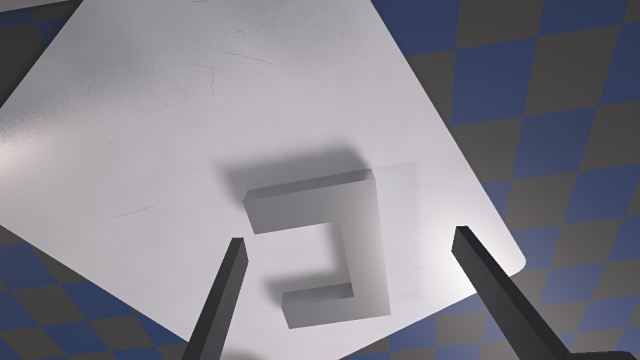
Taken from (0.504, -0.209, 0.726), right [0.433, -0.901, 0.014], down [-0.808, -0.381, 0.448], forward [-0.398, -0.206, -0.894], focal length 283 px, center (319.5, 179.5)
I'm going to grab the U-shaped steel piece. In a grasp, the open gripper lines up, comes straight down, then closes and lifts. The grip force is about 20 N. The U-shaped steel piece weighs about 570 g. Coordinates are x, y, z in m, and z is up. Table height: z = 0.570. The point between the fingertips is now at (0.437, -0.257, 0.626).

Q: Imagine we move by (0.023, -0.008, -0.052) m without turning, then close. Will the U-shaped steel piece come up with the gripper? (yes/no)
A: no

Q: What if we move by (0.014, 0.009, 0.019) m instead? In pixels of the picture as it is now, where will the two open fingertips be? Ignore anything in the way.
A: (224, 246) and (479, 233)
